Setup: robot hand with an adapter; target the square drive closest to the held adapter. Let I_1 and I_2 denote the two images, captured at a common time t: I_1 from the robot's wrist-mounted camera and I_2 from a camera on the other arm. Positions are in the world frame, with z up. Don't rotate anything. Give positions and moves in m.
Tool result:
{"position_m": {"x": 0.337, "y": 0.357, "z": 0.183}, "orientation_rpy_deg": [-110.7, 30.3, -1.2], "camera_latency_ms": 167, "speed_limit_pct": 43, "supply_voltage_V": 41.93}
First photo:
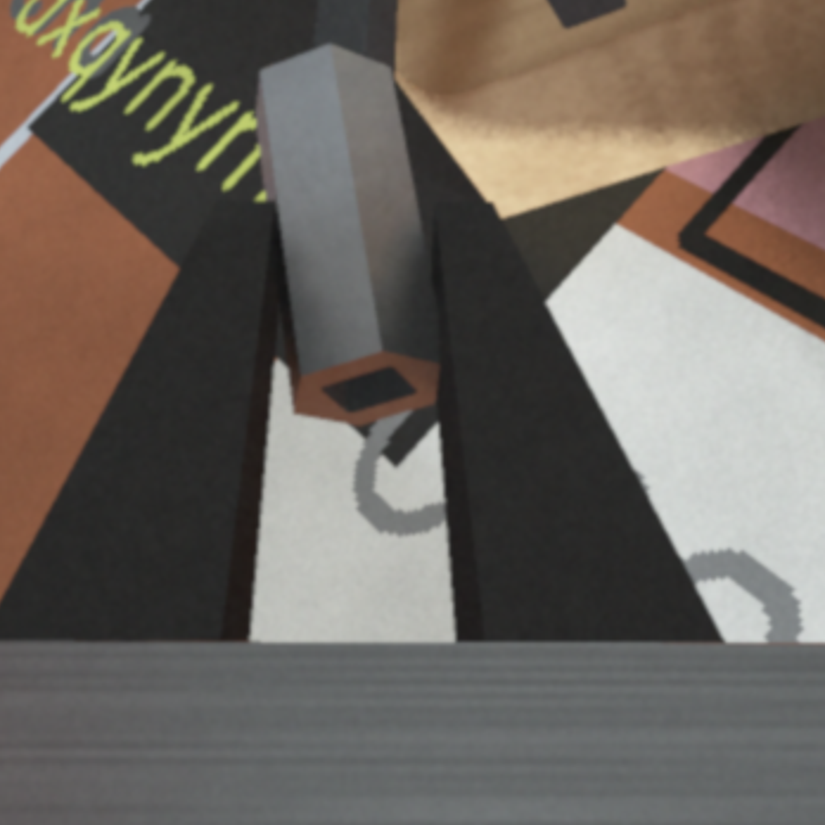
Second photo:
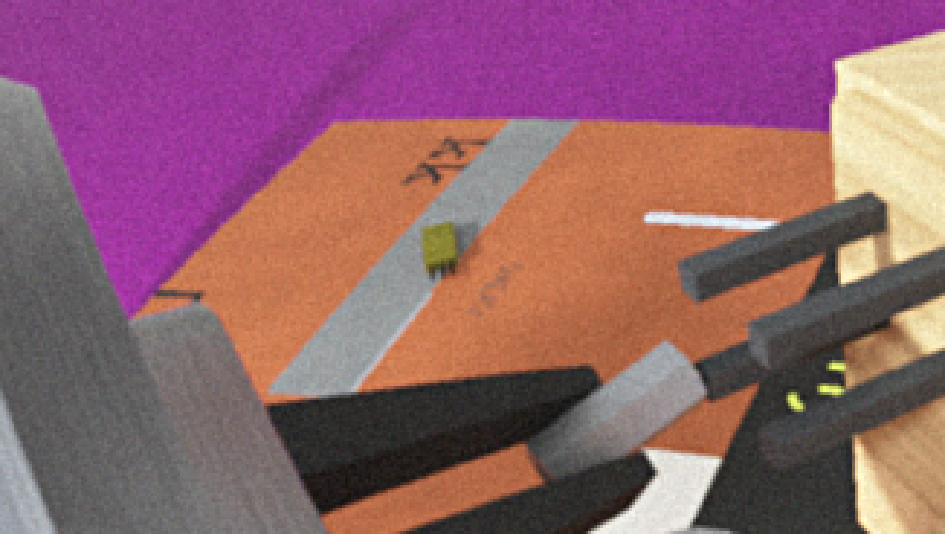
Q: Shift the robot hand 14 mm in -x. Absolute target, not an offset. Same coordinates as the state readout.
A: {"x": 0.323, "y": 0.357, "z": 0.183}
